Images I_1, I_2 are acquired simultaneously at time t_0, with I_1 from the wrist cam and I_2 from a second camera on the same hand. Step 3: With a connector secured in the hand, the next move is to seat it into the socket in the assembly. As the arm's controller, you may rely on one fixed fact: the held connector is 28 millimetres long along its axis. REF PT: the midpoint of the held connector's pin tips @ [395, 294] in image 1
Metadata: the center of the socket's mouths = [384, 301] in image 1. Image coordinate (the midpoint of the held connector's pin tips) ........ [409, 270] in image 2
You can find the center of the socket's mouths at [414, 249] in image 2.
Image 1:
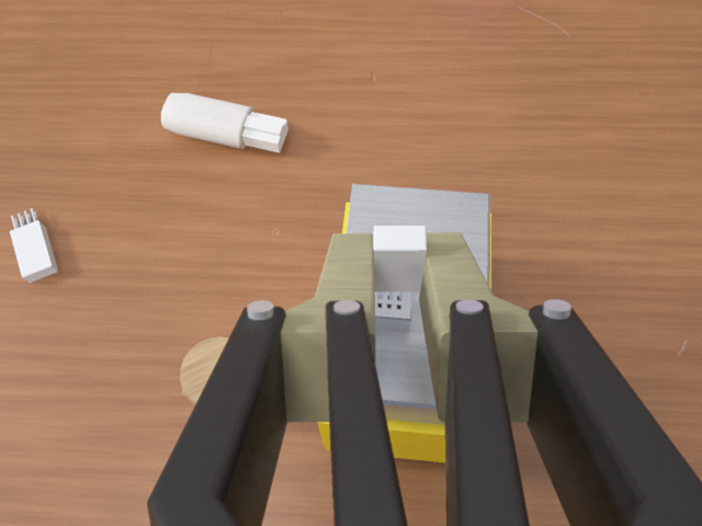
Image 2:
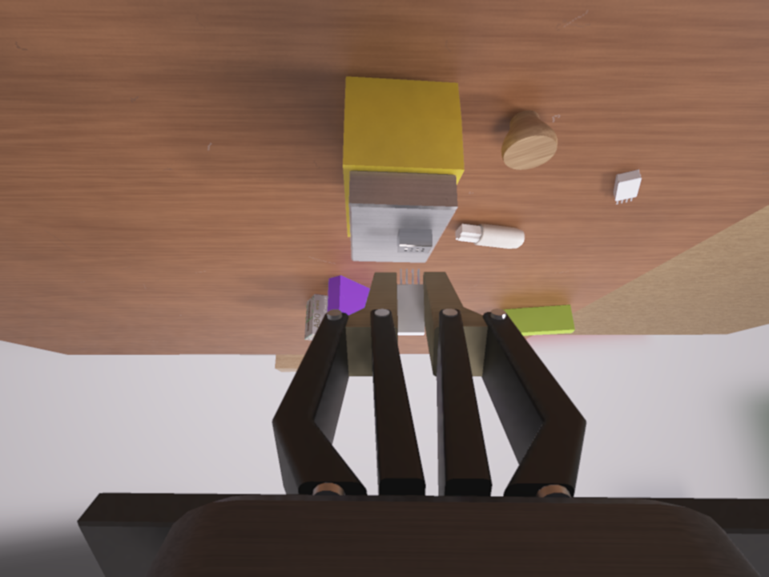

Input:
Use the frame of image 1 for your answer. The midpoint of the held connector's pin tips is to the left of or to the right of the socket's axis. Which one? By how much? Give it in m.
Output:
Right, 0.0027 m
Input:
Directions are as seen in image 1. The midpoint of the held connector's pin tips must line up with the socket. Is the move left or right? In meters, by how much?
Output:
Left, 0.0027 m
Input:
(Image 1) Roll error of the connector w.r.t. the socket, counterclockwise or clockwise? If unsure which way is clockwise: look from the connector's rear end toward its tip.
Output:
Counterclockwise
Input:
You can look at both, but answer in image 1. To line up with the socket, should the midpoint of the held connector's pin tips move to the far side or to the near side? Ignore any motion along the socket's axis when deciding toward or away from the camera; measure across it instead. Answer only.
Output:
Far side
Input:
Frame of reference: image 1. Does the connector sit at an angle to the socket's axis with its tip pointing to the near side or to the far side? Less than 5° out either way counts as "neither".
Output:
neither
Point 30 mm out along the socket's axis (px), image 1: [387, 245]
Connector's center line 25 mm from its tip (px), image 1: [399, 244]
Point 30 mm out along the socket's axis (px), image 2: [415, 316]
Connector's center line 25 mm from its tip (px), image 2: [410, 327]
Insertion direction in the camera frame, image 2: [0.00, -0.97, 0.24]
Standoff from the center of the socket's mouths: 0.0103 m
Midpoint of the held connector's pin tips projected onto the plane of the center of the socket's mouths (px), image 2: [409, 247]
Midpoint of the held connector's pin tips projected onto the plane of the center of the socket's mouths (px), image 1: [394, 310]
